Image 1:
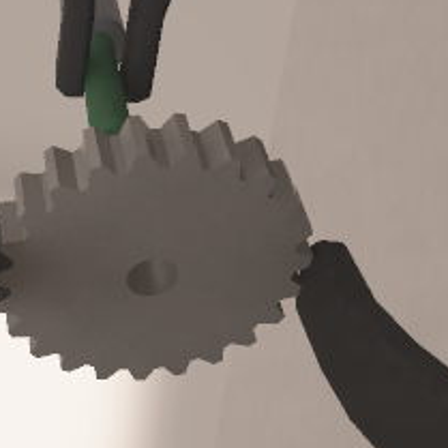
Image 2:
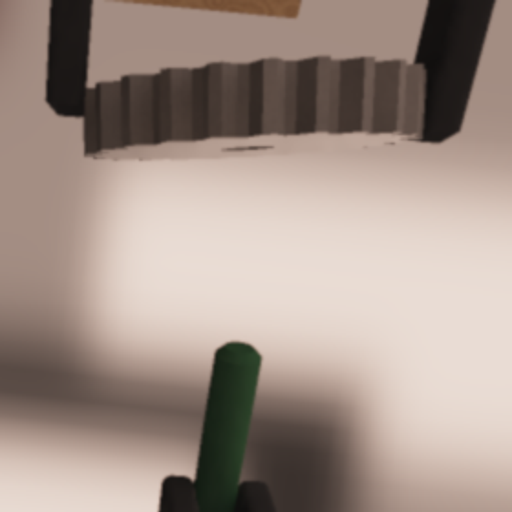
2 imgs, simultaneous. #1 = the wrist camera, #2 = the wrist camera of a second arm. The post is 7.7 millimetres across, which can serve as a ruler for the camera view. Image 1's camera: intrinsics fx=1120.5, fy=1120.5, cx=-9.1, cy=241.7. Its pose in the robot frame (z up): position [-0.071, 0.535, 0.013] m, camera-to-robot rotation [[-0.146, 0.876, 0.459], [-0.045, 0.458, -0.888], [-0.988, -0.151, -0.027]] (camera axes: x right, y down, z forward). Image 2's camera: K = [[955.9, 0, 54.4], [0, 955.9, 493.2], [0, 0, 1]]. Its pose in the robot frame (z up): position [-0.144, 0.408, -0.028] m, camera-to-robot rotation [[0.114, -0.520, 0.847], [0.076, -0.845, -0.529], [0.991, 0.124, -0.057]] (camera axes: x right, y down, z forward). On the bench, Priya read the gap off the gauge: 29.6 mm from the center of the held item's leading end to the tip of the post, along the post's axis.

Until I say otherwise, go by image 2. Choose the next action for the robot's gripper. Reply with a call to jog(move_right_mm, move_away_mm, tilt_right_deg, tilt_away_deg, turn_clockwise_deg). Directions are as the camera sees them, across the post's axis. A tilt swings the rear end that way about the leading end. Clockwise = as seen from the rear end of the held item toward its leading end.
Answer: jog(3.8, -3.2, 9, -15, 0)
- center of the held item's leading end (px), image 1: (143, 237)
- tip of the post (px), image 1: (112, 140)
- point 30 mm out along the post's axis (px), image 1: (126, 215)
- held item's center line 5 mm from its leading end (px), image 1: (148, 260)
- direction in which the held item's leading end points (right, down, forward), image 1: [-0.06, -0.69, 0.72]
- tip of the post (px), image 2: (239, 347)
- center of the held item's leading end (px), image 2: (247, 148)
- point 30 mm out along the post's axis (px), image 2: (273, 153)
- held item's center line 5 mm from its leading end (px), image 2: (247, 112)
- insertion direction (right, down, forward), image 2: [-0.06, 0.85, 0.53]
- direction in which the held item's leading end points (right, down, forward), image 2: [0.04, 0.96, 0.27]
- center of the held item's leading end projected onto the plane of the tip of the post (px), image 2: (217, 336)
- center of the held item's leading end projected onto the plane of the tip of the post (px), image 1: (128, 162)
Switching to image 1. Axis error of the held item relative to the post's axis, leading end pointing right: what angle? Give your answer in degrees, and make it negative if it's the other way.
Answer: -1.4
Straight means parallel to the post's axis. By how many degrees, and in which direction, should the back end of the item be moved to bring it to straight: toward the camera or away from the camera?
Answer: 17.0°, toward the camera
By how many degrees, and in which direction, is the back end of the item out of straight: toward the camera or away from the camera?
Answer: 17.0°, away from the camera
